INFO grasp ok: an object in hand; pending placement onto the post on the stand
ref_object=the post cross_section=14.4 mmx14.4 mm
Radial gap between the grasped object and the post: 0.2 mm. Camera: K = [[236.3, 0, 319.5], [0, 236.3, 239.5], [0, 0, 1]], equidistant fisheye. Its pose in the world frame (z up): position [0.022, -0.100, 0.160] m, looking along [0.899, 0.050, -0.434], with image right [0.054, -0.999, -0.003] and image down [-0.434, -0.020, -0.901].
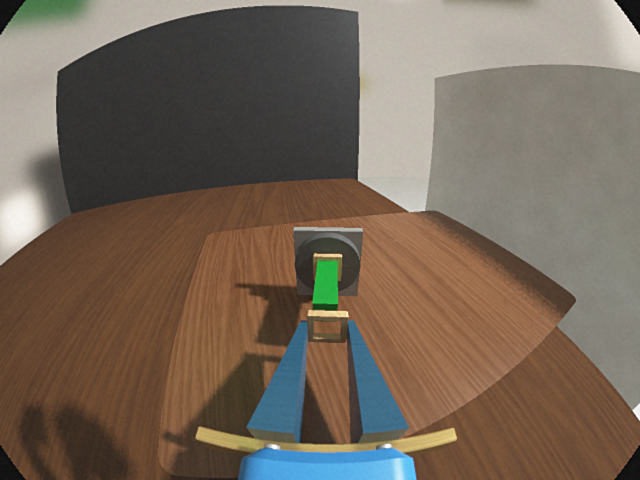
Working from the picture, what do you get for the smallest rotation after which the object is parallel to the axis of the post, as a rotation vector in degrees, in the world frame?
[0, 0, 0]
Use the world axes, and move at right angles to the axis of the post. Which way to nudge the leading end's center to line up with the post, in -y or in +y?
+y
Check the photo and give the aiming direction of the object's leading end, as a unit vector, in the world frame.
[1.00, 0.00, 0.00]
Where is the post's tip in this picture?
[325, 312]
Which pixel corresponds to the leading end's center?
[327, 324]
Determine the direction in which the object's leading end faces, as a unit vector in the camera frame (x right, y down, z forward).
[0.05, -0.43, 0.90]
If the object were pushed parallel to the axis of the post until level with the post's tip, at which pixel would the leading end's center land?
[327, 312]
